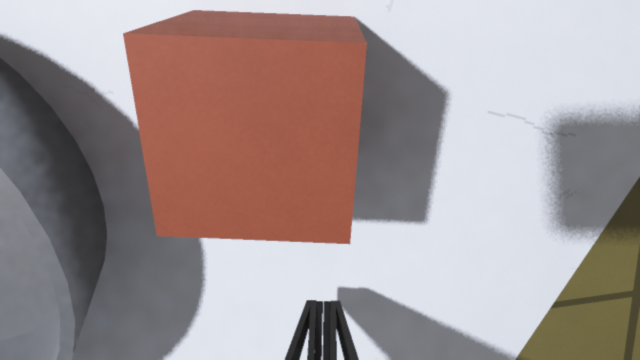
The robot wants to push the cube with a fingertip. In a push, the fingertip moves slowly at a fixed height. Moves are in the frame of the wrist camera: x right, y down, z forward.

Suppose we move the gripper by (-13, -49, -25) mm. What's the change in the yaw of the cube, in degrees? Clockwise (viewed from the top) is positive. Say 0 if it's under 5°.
0

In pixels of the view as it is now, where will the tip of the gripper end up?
(268, 131)
